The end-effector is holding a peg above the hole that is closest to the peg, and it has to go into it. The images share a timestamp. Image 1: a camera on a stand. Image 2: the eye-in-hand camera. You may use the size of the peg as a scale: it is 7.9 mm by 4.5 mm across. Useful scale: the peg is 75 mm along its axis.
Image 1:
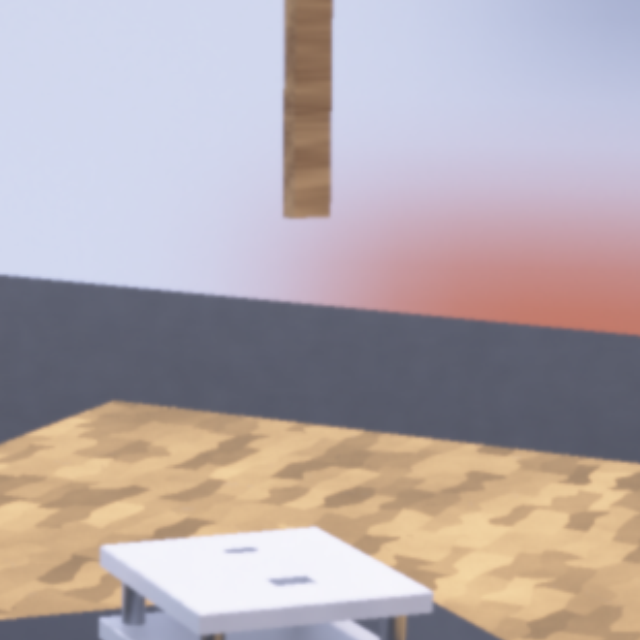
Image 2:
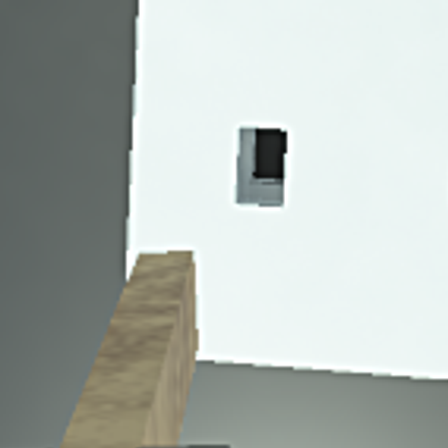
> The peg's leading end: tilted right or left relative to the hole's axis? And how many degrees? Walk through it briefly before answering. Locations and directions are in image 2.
Leading end at (168,299)
30 mm back along its center line: (139,398)
If it were straight, that would be at (103,393)
The difference has a component of 35.1 px right
At about 14.97 px/mm, that's 35.1 / 14.97 = 2.3 mm
Its rear end leans asin(2.3 / 30) = 4° that way, so its leading end points left
=> 4° left
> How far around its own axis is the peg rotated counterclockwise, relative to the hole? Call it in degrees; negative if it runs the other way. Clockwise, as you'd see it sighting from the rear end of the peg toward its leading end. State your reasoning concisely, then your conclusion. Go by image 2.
Across its leading end, its midline runs from (141,300) to (196,298)
Matched to the hole, that would run from (141,297) to (196,301)
So it's rolled about 6° counterclockwise
=> 6
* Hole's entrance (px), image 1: (291,580)
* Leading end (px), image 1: (306,217)
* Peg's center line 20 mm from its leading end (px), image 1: (307,110)
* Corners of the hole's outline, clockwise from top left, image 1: (264,579), (305,575), (318,582), (276,586)
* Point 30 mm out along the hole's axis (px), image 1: (297,432)
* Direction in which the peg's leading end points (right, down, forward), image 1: [0.02, 0.98, 0.19]
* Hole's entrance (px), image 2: (261,167)
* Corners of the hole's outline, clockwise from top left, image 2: (239,126), (287,129), (283,207), (234,204)
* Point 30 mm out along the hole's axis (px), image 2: (230,211)
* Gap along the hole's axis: 71.9 mm
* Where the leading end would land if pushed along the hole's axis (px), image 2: (259,168)
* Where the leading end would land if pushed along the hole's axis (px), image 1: (292,581)
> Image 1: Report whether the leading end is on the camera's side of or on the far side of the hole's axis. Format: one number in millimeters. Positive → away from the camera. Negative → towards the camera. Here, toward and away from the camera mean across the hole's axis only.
-0.1
